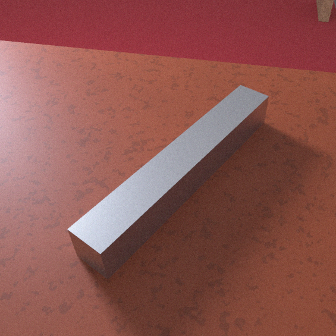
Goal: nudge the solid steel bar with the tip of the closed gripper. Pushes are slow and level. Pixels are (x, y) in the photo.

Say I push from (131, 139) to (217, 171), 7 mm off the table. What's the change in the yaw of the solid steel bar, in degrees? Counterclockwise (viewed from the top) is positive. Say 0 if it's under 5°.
-32
